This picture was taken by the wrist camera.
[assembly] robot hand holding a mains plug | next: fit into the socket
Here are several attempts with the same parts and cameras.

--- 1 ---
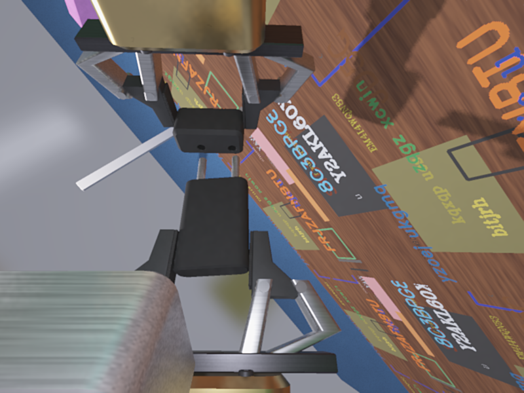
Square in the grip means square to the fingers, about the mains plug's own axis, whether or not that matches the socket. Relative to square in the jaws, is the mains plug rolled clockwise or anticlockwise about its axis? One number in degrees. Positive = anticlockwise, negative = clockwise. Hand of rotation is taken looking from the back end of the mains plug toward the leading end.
4

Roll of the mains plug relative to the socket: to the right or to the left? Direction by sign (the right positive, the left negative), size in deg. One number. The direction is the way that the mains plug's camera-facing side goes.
-4

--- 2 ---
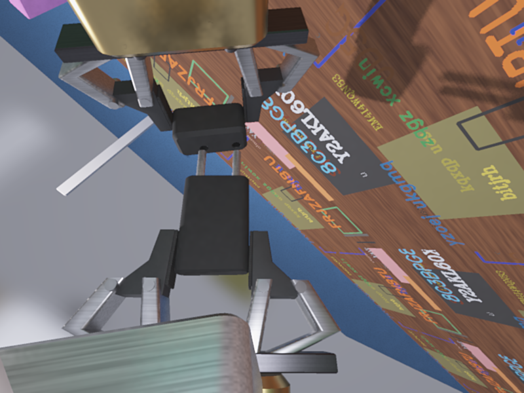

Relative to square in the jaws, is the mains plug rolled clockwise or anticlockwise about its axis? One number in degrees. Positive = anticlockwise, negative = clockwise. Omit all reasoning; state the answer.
0

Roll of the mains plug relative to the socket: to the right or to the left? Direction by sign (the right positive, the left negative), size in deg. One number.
1

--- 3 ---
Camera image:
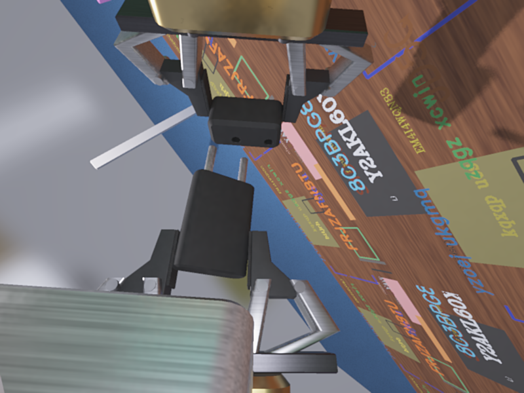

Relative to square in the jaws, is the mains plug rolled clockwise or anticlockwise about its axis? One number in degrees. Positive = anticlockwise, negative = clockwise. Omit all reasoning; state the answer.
-27

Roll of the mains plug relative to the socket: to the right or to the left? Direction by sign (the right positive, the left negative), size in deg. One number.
27

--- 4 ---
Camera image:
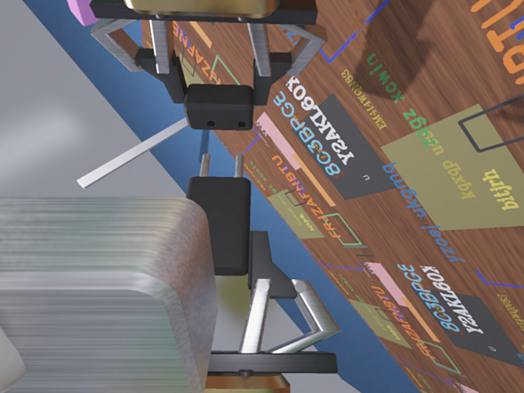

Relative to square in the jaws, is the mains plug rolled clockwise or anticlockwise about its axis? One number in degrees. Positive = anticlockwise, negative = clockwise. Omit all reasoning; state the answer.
0

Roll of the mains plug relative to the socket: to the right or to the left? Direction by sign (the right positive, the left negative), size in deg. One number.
0

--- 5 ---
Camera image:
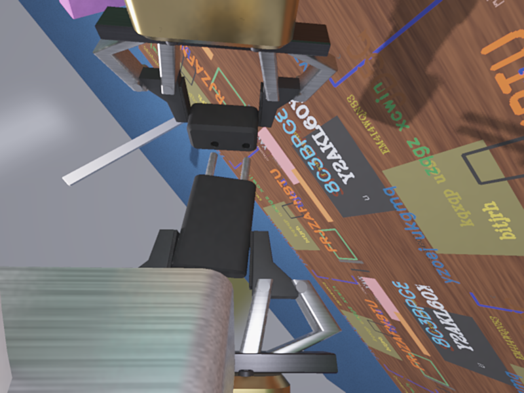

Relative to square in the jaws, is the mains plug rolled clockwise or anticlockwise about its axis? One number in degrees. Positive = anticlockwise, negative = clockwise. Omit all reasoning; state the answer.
-6

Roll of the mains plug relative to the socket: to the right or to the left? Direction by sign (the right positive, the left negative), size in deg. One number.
3

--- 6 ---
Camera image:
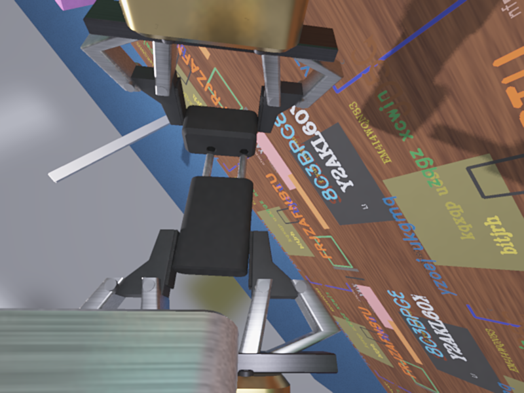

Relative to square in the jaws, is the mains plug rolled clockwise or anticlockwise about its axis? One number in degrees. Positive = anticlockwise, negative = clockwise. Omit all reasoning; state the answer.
0

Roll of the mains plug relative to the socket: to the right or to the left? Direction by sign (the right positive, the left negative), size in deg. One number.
-5

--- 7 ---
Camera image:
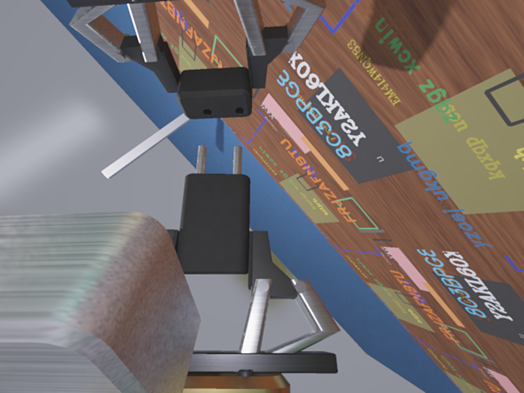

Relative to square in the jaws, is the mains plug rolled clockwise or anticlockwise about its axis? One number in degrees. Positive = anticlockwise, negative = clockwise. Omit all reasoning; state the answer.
-1

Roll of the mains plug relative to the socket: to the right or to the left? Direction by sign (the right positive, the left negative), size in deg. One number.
6

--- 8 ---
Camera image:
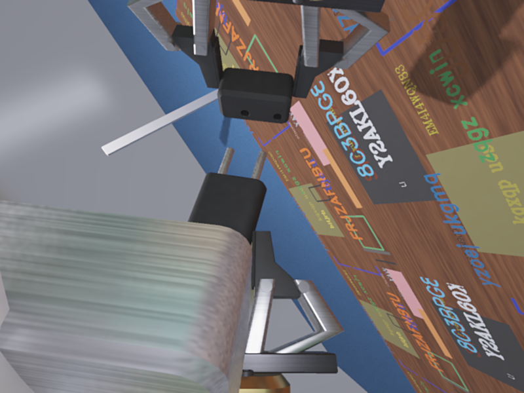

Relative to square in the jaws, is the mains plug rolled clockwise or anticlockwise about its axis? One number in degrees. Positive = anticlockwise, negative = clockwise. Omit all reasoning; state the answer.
15

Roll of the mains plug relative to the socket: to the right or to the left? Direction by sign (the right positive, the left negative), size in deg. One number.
-14
